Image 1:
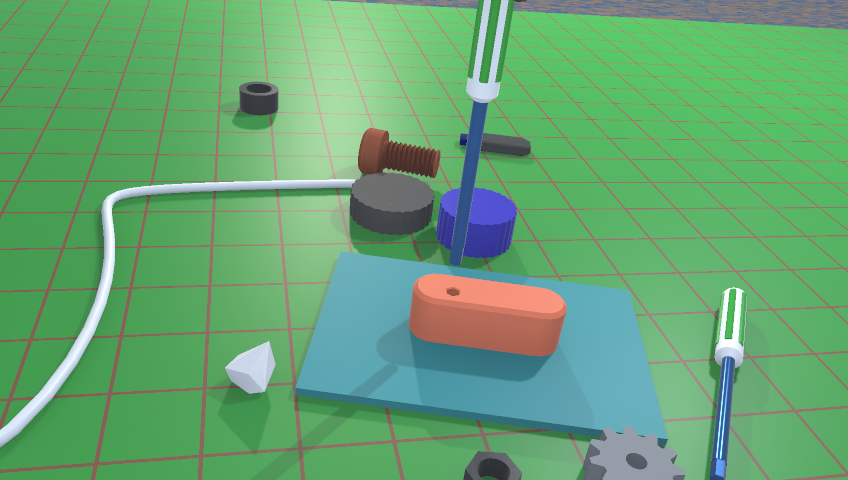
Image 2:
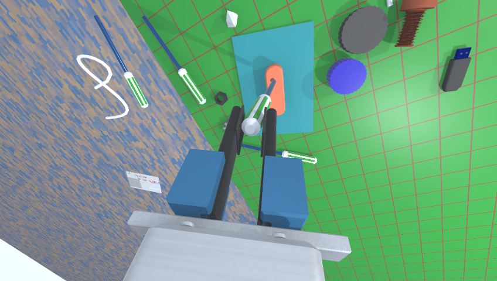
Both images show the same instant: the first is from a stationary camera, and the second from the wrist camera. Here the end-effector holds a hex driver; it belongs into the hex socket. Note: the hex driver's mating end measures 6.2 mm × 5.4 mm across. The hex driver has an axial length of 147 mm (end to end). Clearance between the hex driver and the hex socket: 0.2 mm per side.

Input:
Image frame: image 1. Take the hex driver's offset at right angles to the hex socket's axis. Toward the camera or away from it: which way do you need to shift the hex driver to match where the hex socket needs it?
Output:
Toward

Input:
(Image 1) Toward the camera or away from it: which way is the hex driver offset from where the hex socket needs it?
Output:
Away
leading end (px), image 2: (274, 81)

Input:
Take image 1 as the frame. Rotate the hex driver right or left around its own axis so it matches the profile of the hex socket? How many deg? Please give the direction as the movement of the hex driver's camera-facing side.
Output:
Can't tell exactly from this view: somewhere between 12 degrees left and 20 degrees right. I'd look again from closer, or from another side.
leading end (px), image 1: (455, 262)
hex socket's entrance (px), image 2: (272, 80)
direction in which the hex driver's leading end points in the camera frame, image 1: [-0.10, 0.81, 0.57]
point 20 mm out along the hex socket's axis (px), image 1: (458, 256)
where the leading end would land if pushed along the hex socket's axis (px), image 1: (451, 287)
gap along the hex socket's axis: 14.2 mm
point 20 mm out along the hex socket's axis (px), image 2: (271, 83)
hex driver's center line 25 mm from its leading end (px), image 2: (271, 85)
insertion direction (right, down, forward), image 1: [-0.11, 0.85, 0.52]
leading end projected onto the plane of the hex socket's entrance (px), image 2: (274, 79)

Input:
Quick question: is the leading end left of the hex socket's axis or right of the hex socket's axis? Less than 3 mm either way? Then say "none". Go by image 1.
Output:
none

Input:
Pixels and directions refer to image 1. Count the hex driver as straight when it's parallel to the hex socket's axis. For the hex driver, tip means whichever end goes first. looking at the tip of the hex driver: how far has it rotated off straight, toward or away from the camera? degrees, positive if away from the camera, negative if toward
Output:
+4°
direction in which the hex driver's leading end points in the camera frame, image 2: [0.23, -0.49, 0.84]
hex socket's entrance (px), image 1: (453, 291)

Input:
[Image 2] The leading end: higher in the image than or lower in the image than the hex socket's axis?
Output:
higher

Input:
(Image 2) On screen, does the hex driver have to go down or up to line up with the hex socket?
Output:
Down

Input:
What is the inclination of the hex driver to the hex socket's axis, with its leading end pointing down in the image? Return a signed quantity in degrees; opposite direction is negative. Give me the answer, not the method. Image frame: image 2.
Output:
-1
